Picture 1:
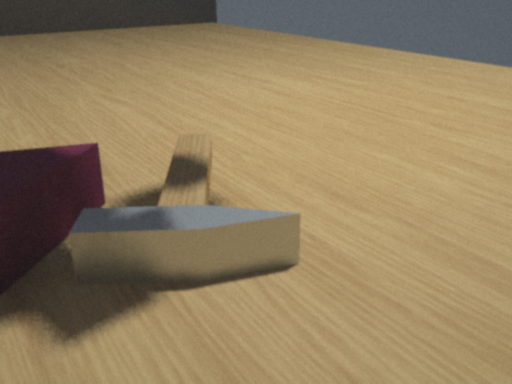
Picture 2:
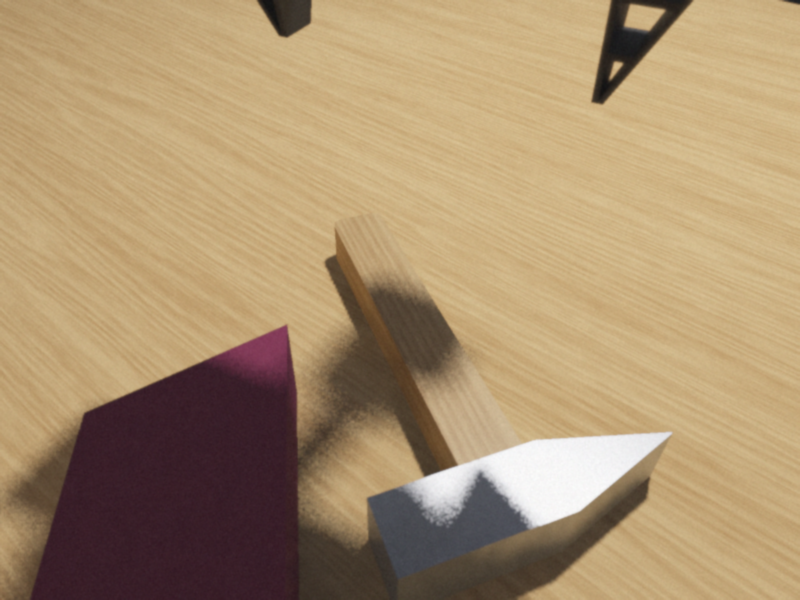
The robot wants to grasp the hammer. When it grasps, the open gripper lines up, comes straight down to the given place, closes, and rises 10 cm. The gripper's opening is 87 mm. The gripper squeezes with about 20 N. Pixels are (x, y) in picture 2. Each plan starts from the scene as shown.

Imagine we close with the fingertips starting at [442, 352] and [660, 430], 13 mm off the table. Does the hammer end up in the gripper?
No

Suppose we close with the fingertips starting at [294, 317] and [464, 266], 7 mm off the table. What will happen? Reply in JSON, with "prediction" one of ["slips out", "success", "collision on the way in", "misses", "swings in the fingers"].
{"prediction": "swings in the fingers"}
